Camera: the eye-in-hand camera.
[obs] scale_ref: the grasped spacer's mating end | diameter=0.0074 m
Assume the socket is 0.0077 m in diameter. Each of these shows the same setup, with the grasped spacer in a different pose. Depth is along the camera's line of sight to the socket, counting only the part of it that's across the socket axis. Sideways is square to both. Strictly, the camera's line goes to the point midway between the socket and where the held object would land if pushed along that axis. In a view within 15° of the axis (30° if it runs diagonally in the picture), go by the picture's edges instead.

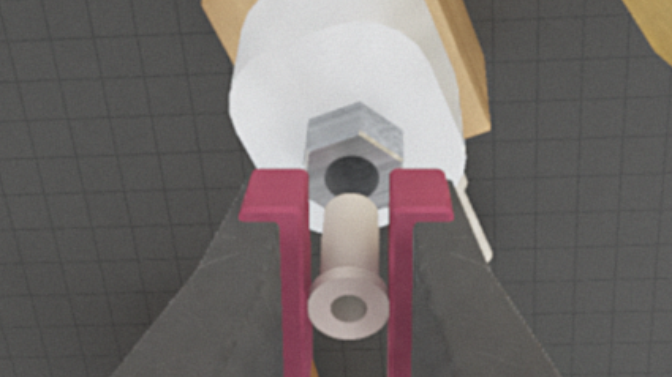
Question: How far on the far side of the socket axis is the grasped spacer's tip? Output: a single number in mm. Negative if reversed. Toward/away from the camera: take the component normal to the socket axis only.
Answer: 0.0

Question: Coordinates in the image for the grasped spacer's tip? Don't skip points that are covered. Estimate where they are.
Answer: (350, 216)

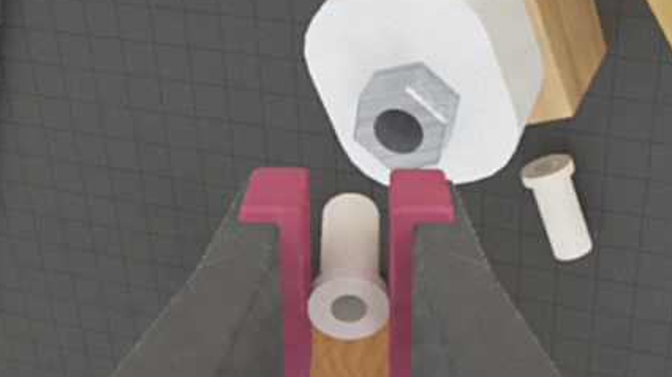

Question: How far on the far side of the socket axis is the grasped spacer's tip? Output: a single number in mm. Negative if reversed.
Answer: 0.0

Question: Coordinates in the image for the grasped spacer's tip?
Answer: (350, 216)

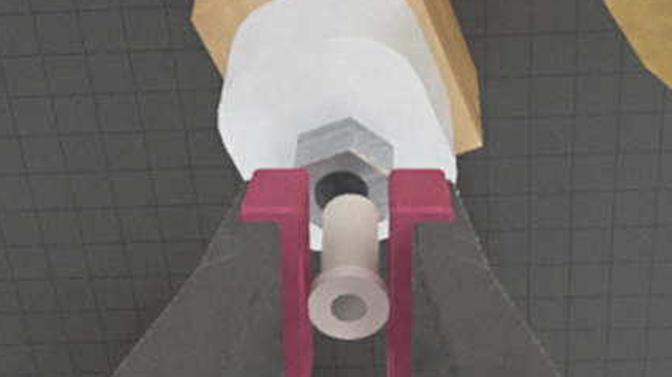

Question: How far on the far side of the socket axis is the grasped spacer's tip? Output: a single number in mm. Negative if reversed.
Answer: -0.8

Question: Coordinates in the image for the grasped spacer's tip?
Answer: (350, 217)

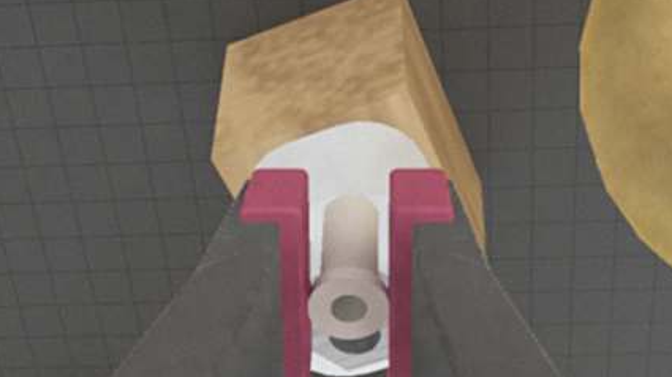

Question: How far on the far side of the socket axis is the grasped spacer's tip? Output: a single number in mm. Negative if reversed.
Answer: -23.1

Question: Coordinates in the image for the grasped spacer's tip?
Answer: (350, 216)

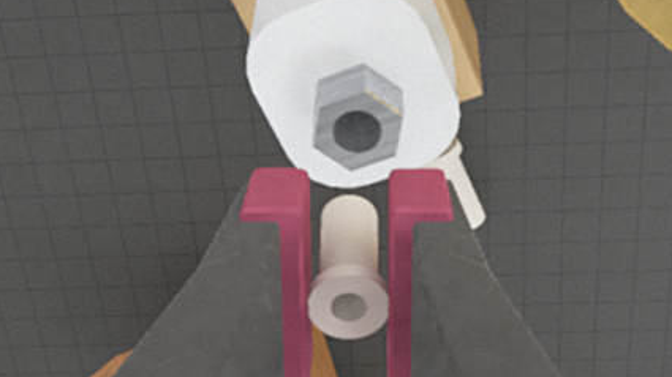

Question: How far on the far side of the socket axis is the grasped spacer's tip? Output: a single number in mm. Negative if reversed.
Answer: -4.5

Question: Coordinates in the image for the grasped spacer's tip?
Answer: (349, 218)

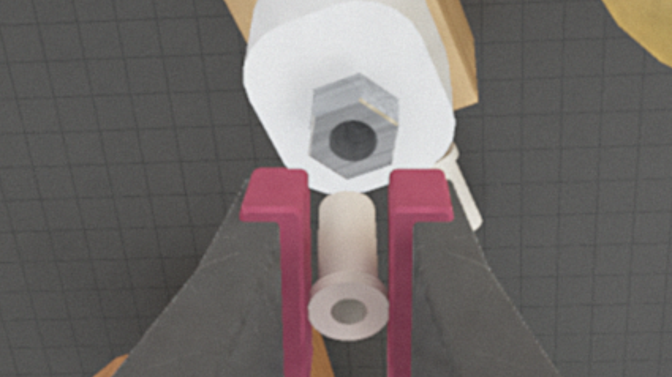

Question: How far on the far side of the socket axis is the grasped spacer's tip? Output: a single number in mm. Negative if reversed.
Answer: -7.9

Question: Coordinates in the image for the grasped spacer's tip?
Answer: (346, 211)

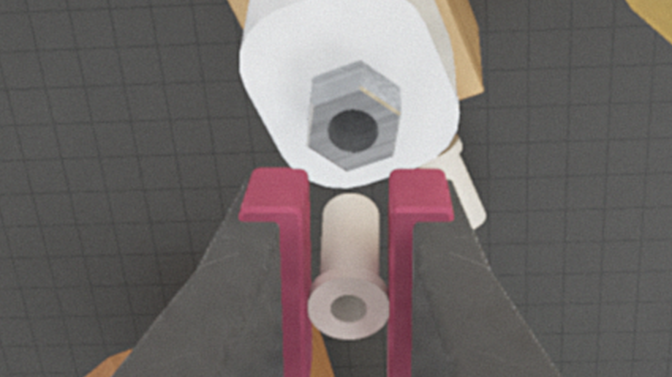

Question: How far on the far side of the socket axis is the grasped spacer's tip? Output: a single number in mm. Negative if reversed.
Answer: -1.9

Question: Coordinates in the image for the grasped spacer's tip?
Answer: (350, 216)

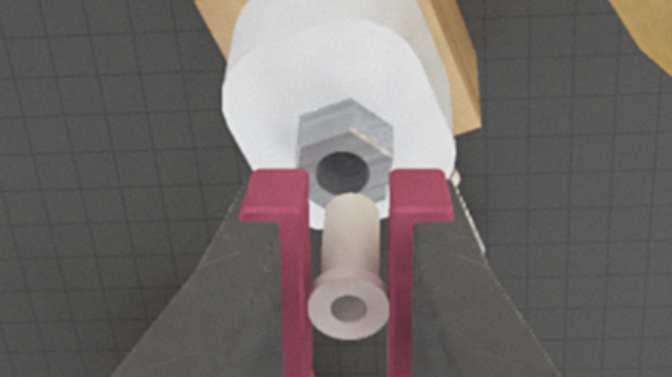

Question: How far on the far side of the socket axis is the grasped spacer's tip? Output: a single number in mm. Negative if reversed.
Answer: -0.9

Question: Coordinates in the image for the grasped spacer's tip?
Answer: (351, 215)
